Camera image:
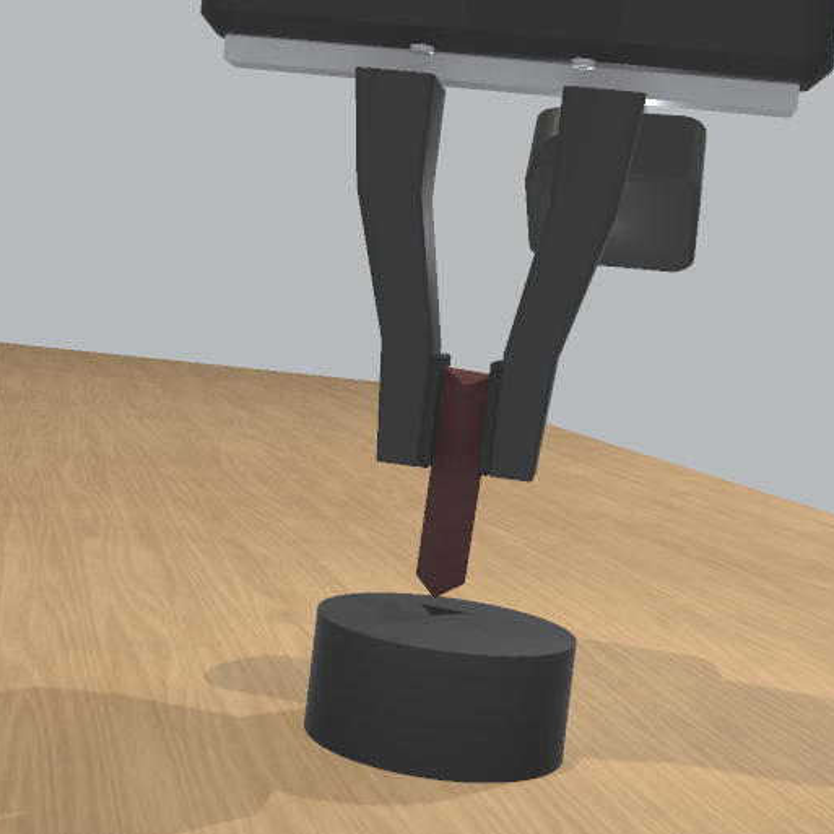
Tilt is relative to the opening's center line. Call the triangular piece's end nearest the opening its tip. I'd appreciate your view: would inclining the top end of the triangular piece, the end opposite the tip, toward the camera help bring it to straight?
No

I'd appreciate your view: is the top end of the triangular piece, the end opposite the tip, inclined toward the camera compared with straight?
Yes

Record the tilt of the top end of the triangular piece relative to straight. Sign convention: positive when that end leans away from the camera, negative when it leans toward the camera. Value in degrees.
-17°

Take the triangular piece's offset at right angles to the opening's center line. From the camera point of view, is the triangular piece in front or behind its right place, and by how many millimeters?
In front, 3.2 mm

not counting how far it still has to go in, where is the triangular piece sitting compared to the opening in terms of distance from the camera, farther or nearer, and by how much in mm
nearer, 3.2 mm

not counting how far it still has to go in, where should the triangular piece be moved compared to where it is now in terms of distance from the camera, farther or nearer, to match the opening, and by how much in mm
farther, 3.2 mm

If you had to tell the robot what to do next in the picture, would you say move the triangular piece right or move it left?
I'd say move it right.

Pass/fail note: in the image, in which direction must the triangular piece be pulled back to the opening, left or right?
Right

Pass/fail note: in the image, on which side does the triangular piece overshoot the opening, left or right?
Left

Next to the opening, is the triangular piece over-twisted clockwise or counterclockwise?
counterclockwise
